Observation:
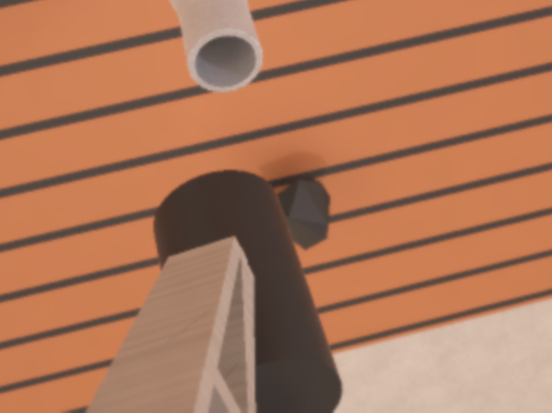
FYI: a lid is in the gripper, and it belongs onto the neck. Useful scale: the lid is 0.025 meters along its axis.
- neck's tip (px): (225, 61)
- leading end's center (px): (216, 215)
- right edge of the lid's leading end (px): (277, 197)
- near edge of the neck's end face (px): (219, 30)
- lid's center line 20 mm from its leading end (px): (255, 364)
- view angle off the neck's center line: 35°
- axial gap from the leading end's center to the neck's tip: 29.6 mm
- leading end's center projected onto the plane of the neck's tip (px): (191, 74)
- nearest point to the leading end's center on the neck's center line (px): (259, 199)
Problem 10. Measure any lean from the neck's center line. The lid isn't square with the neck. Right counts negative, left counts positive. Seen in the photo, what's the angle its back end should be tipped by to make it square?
3°
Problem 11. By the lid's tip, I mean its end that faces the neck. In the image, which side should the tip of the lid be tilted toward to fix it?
Right
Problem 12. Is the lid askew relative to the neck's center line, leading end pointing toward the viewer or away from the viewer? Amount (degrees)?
toward, 5°
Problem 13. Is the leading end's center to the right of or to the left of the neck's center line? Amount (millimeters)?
left, 5.4 mm
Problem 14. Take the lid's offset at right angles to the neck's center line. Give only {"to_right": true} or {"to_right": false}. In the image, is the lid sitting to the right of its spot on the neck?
{"to_right": false}
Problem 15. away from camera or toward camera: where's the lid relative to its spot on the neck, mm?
away from camera, 0.9 mm
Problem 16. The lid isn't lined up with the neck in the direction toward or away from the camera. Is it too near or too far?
Too far
